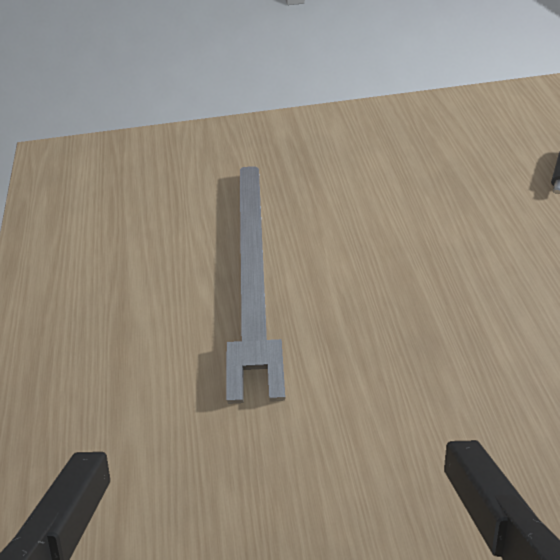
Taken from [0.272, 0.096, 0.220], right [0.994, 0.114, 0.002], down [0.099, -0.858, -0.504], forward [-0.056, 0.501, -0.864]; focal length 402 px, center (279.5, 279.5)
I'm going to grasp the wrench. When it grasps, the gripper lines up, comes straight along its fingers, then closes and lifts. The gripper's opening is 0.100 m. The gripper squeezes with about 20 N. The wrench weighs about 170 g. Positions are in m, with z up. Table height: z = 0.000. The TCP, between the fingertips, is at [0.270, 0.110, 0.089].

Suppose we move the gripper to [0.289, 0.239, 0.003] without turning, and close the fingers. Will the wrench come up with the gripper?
No
